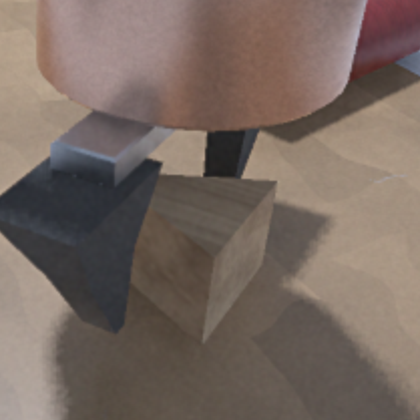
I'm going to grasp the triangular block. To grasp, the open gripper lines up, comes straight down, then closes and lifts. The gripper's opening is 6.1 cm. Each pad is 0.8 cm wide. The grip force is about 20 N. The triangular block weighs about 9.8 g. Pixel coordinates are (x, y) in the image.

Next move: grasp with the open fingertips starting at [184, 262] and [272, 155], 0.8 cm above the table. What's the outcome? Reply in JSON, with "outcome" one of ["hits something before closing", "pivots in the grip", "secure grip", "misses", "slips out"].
{"outcome": "hits something before closing"}
